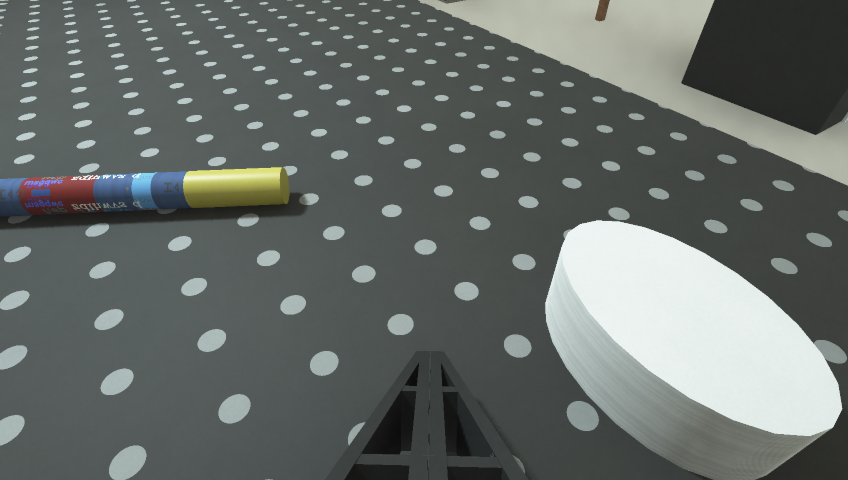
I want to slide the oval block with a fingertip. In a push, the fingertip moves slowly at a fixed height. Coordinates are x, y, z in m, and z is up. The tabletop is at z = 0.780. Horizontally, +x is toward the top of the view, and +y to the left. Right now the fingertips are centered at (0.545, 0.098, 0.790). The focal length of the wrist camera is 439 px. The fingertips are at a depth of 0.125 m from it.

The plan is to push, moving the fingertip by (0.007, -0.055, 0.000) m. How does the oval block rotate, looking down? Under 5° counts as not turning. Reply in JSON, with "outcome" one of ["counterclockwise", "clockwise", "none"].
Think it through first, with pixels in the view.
The push goes from (429, 370) to (615, 349).
In the view, it goes mostly right.
The center of mass is at (661, 334). Projected to the push's height, it's at (656, 342).
The push's line passes through the center of mass.
Pushing right, through the center of mass, slides it with almost no turn.
Answer: {"outcome": "none"}

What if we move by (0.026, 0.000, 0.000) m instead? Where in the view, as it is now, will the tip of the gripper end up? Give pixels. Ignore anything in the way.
(429, 298)

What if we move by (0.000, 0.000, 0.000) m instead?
(429, 370)
